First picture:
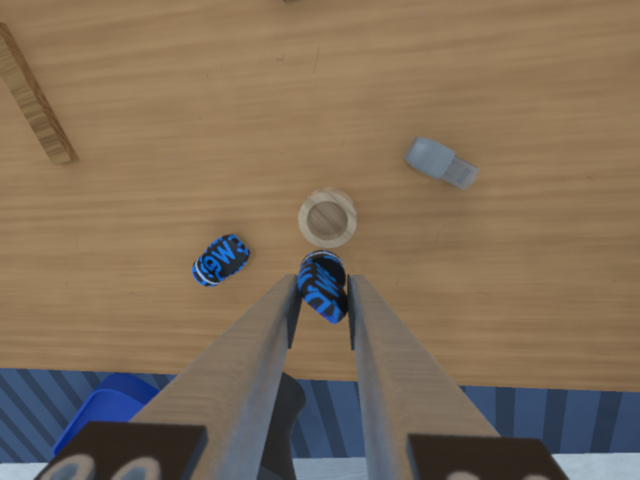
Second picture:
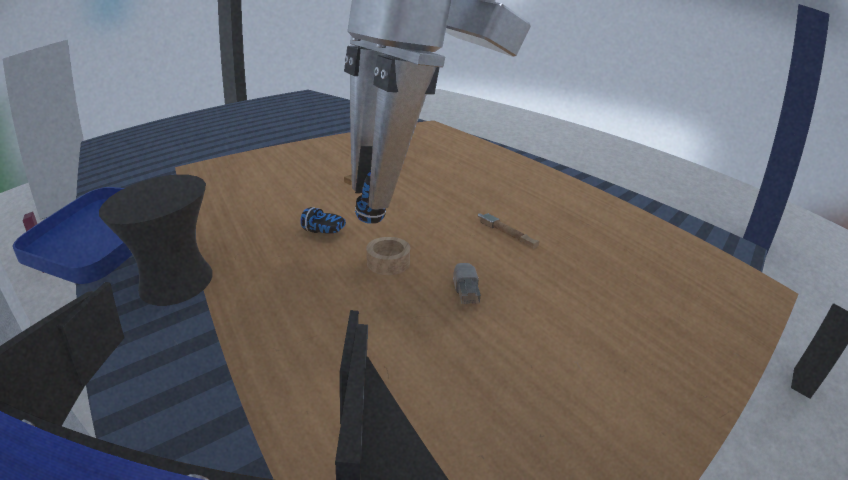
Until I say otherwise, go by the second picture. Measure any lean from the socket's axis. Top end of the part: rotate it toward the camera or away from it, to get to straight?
Away
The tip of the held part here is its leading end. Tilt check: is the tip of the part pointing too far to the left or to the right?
left
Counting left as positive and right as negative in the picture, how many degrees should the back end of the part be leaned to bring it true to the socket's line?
7°
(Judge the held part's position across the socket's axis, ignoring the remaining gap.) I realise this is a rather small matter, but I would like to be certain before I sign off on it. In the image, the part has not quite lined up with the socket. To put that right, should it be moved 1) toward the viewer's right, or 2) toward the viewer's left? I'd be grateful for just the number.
1
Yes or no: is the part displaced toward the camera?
Yes
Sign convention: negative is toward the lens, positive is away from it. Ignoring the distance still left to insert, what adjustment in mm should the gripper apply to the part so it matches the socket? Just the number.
5
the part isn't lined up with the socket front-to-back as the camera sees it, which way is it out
forward, toward the camera
